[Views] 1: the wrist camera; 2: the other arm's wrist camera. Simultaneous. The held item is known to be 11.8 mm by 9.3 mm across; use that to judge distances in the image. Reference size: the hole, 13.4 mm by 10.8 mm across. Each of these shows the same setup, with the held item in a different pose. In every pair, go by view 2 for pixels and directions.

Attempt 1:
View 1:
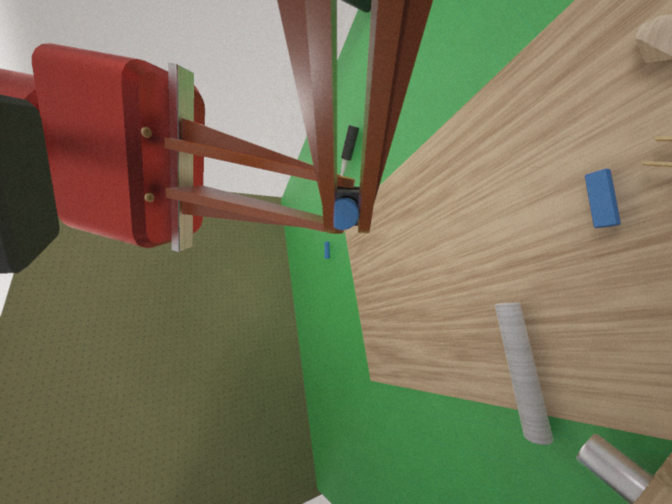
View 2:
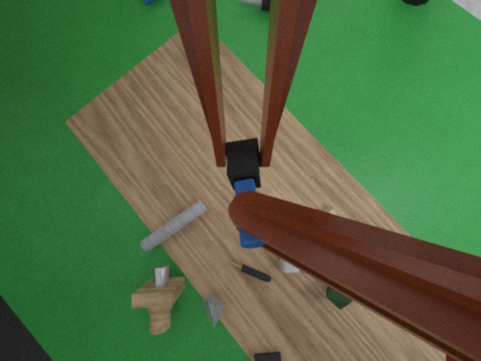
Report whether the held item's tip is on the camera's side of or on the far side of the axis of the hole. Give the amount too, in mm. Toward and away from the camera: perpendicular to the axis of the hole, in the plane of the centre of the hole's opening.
0 mm
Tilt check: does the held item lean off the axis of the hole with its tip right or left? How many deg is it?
left, 5°
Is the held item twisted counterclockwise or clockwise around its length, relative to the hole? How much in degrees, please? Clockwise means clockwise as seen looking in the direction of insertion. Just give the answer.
0°
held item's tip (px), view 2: (244, 182)
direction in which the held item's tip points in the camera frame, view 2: [-0.12, -0.78, 0.61]

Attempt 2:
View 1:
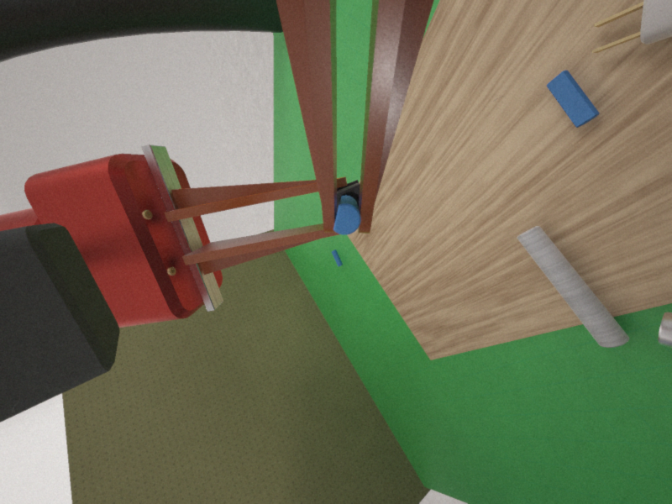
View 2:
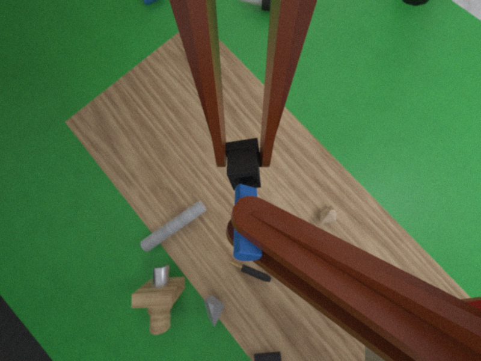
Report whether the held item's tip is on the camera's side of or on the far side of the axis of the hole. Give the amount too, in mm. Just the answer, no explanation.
camera's side, 3 mm
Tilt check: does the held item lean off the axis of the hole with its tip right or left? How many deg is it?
right, 1°
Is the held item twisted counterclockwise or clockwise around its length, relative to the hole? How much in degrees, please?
clockwise, 34°
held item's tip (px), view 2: (245, 188)
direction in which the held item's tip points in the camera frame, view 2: [-0.01, -0.75, 0.66]

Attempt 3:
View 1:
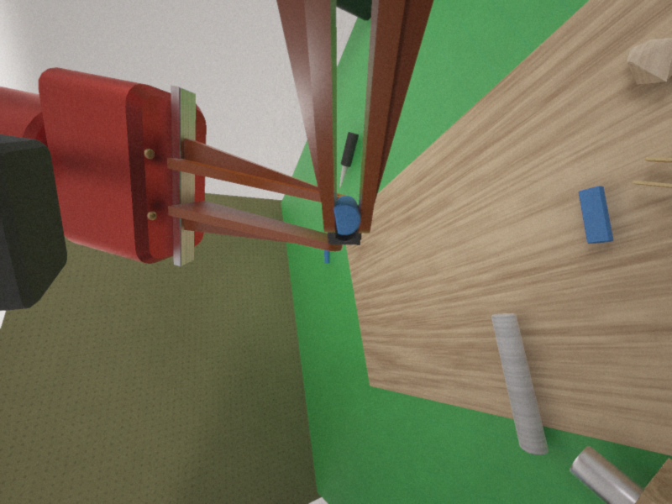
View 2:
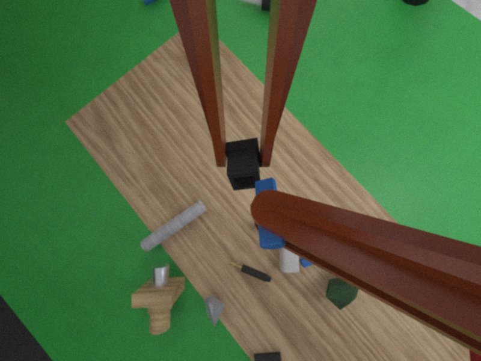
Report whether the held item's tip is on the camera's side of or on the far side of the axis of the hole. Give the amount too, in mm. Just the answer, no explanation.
0 mm
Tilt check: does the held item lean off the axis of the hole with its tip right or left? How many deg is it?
0°
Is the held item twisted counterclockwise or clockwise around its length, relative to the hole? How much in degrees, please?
counterclockwise, 11°
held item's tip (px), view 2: (265, 181)
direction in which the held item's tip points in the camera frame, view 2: [-0.03, -0.82, 0.58]

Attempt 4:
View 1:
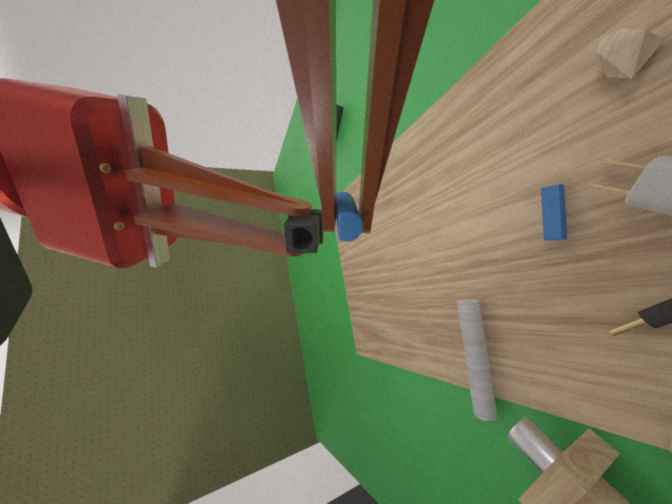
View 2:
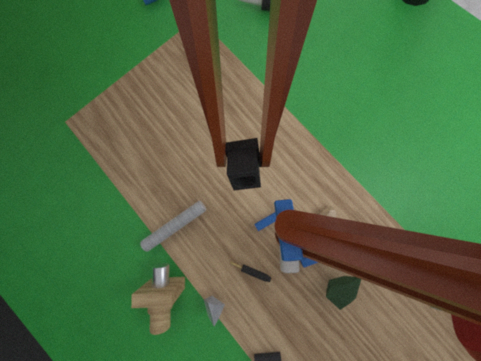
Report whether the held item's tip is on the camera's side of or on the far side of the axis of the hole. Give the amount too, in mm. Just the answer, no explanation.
far side, 23 mm
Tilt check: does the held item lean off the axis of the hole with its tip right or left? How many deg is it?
0°
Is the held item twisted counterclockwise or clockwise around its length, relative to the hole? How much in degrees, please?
clockwise, 1°
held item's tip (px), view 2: (282, 201)
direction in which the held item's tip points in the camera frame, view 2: [-0.04, -0.86, 0.52]
